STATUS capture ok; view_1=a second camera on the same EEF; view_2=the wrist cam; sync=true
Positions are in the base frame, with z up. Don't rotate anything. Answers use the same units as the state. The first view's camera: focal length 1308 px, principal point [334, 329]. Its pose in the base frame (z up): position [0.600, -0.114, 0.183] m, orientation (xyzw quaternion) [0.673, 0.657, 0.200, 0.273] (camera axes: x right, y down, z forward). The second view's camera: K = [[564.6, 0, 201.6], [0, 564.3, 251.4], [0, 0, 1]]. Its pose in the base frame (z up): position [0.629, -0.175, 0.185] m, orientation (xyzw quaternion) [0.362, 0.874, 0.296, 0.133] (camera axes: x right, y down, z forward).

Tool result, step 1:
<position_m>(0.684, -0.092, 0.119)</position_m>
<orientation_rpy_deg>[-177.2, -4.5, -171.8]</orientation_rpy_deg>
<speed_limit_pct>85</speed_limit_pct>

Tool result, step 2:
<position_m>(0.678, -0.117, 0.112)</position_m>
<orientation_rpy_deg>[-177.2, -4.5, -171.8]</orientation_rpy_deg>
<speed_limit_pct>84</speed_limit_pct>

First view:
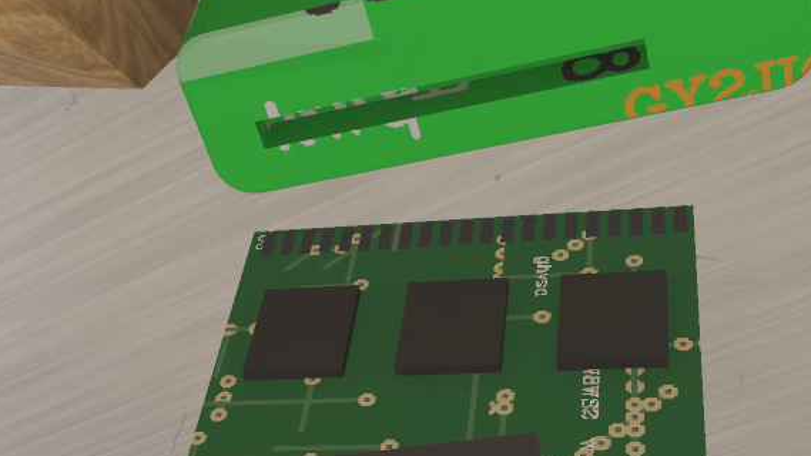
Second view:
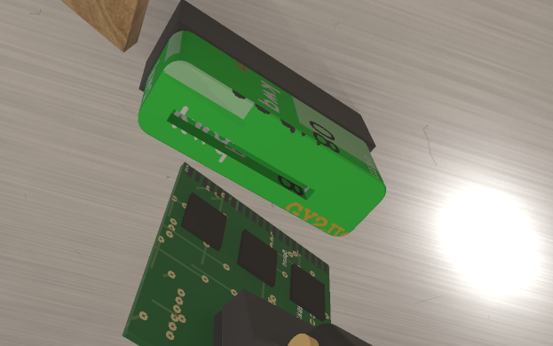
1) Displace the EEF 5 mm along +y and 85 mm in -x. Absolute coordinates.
(0.593, -0.112, 0.112)
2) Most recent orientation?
[-177.2, -4.5, -171.8]
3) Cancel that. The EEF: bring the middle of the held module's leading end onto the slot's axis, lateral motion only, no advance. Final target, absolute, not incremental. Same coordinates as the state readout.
(0.679, -0.119, 0.112)
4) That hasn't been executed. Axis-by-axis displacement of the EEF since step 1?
(-0.006, -0.025, -0.007)
